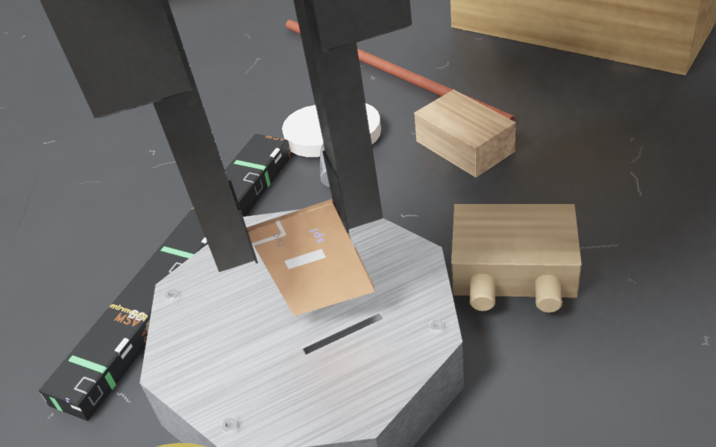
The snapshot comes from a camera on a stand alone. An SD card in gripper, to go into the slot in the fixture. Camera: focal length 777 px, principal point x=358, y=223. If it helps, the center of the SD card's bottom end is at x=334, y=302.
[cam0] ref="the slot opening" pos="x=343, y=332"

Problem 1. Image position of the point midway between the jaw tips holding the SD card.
x=296, y=232

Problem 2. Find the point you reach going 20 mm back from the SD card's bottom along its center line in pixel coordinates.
x=306, y=249

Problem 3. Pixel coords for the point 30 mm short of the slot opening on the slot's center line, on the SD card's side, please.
x=328, y=259

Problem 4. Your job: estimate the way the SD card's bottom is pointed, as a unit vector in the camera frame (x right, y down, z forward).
[0.35, 0.75, 0.56]

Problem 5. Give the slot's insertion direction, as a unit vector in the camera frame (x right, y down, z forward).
[0.11, 0.73, 0.68]

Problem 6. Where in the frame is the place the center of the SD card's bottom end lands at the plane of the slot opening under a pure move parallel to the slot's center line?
x=338, y=323

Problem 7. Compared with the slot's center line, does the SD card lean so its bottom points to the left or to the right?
Right

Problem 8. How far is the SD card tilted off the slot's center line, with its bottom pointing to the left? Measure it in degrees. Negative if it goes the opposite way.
-12.7

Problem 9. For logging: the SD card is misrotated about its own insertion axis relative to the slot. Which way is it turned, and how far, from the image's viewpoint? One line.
clockwise 22.7 degrees

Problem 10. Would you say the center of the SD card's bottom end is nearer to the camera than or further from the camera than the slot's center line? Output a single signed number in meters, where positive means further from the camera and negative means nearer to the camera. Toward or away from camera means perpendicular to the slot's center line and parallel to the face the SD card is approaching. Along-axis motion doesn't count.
0.0037

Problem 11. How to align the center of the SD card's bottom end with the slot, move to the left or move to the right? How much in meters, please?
0.0008 m right

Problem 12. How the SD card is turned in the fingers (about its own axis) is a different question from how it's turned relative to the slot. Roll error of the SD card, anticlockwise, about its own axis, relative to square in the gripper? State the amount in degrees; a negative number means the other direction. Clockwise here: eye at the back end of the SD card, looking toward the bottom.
-14.8

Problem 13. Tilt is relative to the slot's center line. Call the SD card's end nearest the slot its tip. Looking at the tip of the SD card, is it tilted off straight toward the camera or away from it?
Toward

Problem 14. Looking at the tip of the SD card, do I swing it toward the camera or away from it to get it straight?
Away

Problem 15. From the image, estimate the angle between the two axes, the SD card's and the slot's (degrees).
15.1
